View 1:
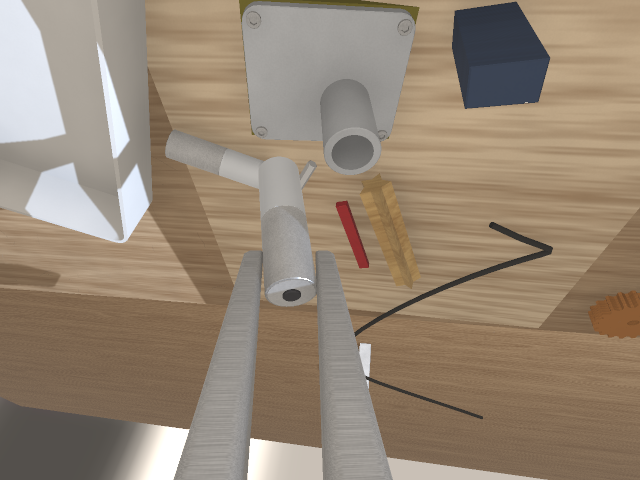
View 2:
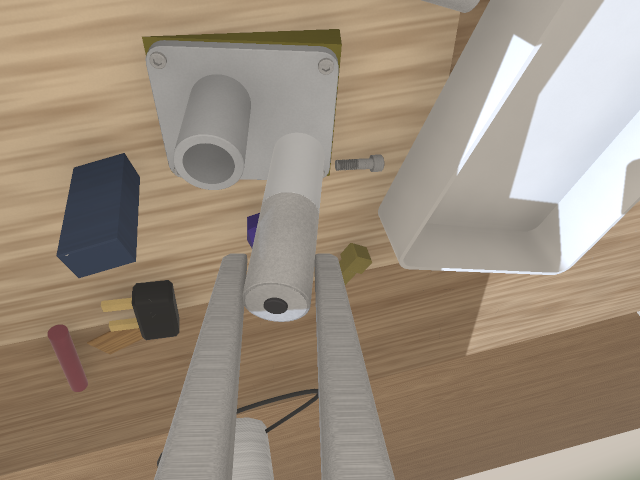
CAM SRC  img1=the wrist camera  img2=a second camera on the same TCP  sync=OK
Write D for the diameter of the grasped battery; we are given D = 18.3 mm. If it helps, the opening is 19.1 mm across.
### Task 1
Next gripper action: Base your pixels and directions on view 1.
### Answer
Tilt the grasped battery's rear end 5.9° left, pivoting on its tip. Move the grasped battery 34.0 mm right and 5.9 mm toward the camera. Then push it straight in.
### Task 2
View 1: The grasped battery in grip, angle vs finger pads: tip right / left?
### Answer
Left
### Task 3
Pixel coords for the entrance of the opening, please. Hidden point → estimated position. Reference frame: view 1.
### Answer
[352, 153]
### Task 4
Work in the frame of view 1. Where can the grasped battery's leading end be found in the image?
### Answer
[278, 172]
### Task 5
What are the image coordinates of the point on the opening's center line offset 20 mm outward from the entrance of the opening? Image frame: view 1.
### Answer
[357, 182]
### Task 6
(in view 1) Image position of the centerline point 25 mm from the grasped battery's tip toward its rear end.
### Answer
[282, 211]
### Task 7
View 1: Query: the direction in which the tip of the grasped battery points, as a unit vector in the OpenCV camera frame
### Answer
[-0.14, -0.76, 0.64]
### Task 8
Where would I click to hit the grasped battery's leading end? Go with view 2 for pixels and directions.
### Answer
[299, 153]
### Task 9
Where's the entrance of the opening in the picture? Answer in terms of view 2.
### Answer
[208, 164]
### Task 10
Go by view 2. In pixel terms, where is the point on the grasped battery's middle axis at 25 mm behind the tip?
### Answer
[291, 201]
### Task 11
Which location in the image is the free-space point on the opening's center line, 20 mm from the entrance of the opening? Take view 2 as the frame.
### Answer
[201, 201]
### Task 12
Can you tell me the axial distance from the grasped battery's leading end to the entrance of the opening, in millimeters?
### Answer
3.9
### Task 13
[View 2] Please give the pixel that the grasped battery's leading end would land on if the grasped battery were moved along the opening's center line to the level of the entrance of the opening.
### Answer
[299, 147]
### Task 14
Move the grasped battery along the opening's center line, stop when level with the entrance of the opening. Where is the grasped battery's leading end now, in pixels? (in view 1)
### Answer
[278, 167]
